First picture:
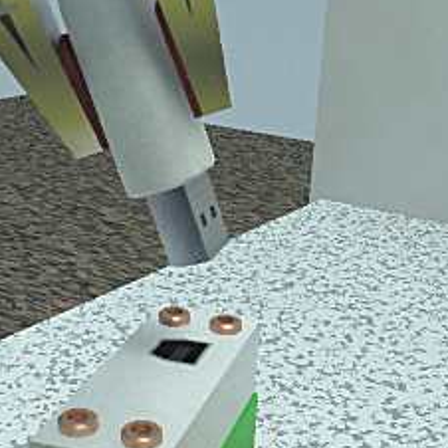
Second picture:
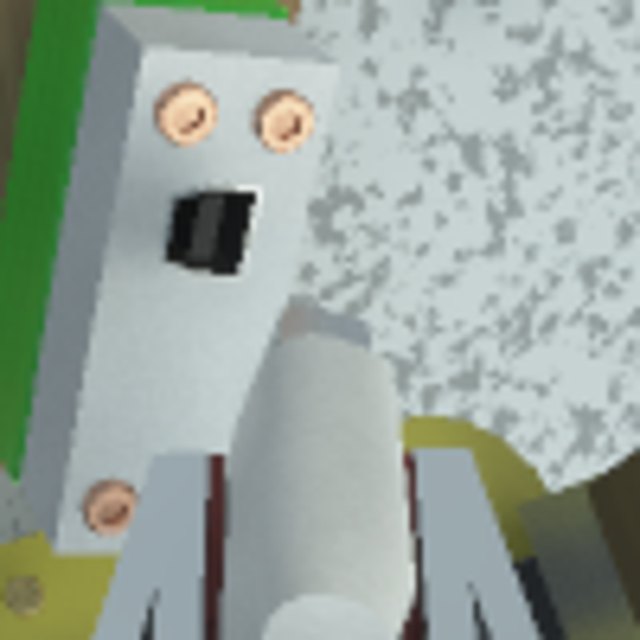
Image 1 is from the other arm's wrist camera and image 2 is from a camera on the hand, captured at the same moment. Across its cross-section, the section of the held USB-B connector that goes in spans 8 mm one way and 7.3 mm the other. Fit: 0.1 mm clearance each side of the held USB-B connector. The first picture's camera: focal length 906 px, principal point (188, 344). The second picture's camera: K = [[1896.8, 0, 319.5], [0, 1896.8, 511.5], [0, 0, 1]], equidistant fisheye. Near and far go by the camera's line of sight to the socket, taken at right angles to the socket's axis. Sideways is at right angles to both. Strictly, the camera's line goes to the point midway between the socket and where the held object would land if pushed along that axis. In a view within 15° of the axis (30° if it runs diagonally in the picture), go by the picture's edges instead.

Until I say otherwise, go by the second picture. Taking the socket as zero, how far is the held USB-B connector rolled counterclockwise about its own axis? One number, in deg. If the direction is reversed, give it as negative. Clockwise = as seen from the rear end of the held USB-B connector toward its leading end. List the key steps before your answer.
Across its leading end, its midline runs from (270, 336) to (352, 361)
Matched to the socket, that would run from (268, 340) to (354, 357)
So it's rolled about 7° clockwise
=> -7
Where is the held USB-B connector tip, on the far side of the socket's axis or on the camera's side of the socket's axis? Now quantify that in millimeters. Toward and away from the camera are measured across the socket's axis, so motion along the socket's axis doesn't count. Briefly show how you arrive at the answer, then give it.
The second picture: leading end at (311, 349), socket at (209, 231)
The first picture: leading end at (199, 256), socket at (179, 350)
Let g be the gap along the axis, d the offset away from the second picture's camera, and s the offset to the right in the second picture
s ≈ 0.4 mm
In the second picture it looks 13.0 mm out along the axis: 0.51 g + 0.86 d = 13.0
In the first picture it looks 14.1 mm out along the axis: 0.91 g - 0.37 d + 0.2 s = 14.1
Solving: g = 17.4 mm, d = 4.8 mm
=> 4.8 mm to the far side
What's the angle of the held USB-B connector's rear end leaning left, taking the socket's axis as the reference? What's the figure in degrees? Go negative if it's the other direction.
16
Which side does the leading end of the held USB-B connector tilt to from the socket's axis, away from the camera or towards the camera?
Away
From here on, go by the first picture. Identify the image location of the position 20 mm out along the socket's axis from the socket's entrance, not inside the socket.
(182, 231)
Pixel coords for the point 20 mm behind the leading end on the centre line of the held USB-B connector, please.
(154, 126)
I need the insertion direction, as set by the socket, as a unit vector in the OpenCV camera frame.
[-0.03, 0.91, 0.42]
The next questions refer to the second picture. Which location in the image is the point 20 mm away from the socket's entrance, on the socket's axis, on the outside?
(288, 329)
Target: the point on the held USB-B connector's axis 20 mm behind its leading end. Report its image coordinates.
(314, 468)
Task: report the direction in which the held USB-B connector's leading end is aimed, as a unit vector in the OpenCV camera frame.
[-0.01, -0.52, 0.85]
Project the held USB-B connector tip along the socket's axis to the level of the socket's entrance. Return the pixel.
(241, 263)
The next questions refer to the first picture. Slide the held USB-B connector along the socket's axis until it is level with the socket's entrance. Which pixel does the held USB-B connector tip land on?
(195, 361)
